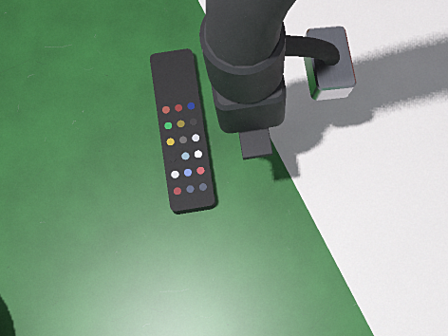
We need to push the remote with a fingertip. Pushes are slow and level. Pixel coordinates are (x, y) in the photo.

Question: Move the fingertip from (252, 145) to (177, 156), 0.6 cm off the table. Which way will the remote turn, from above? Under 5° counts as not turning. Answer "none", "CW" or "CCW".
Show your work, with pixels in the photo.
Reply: In the photo, it goes mostly left.
The center of mass is at (182, 130).
The push's line passes below the center of mass.
Pushing left, below the center of mass, turns it clockwise.
Answer: CW
